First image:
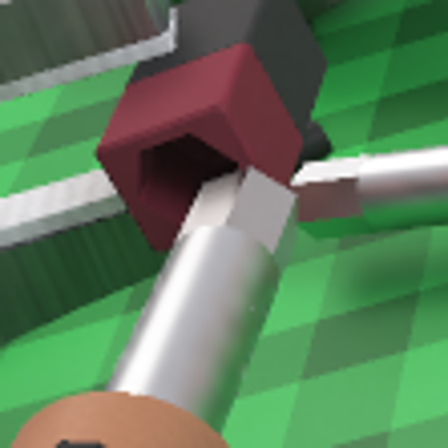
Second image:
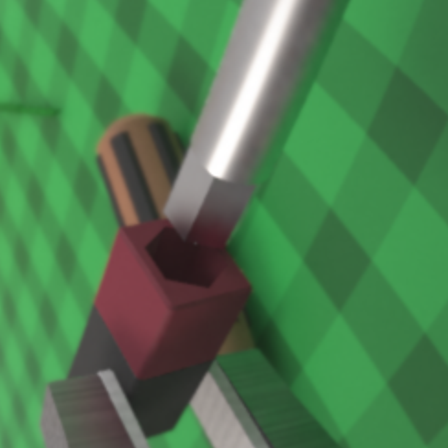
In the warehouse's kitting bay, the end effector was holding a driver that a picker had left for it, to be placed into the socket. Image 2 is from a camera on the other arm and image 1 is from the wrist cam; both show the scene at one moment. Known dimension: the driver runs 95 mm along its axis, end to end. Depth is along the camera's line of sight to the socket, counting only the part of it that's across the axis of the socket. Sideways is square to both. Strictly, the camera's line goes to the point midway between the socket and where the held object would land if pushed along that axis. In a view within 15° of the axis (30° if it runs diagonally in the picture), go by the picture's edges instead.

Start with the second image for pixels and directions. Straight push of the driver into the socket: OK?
No. Swing the driver's tail end 2.5° left and 2.3° to the far side, pivoting on its tip. Shift the driver 6 mm to the near side. Then push it straight in.
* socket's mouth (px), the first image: [188, 182]
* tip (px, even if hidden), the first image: [251, 209]
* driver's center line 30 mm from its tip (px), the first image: [160, 419]
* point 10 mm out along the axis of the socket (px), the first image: [164, 243]
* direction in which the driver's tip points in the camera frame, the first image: [0.02, -0.52, 0.85]
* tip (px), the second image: [200, 223]
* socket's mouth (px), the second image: [186, 256]
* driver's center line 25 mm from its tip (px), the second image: [284, 29]
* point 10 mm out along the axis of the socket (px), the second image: [216, 182]
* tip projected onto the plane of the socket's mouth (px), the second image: [199, 225]
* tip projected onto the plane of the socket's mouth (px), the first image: [252, 206]
